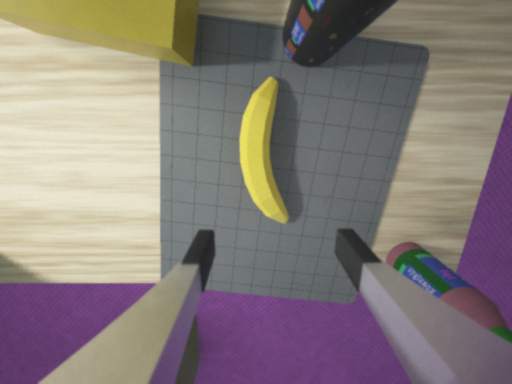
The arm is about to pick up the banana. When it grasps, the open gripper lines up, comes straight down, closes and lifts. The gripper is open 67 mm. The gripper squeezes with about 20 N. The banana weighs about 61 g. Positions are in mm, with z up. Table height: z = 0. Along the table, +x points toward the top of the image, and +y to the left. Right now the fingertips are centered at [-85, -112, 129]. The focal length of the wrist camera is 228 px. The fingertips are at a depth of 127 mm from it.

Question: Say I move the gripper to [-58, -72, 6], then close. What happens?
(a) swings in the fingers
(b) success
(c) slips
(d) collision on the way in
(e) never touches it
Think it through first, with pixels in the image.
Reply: Open fingertips: [195, 159] and [260, 158]
Their height above the table: 6 mm
Way in: a finger hits the banana at [262, 161].
Answer: d
